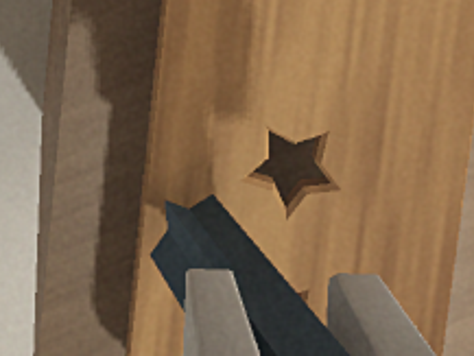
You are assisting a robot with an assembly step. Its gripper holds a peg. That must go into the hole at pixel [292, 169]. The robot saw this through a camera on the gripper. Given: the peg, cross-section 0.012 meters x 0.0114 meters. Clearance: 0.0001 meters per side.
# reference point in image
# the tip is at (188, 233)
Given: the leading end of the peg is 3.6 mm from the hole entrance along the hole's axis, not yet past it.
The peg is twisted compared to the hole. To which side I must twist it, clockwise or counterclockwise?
Clockwise

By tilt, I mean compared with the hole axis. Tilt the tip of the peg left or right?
Right

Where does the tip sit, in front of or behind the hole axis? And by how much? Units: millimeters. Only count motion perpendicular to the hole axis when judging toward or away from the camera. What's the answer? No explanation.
1.8 mm behind

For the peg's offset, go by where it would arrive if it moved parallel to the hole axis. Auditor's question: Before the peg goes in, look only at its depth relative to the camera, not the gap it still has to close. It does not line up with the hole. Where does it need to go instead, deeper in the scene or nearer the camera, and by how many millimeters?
Nearer the camera, 1.8 mm

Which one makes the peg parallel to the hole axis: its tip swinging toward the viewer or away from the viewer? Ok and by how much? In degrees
6 deg toward

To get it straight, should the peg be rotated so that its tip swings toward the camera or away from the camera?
Toward the camera

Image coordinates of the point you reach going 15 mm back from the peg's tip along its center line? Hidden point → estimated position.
(236, 299)

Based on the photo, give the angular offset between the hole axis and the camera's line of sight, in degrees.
38

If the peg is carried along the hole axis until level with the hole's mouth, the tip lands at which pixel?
(184, 214)

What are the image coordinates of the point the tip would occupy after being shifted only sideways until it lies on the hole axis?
(299, 186)
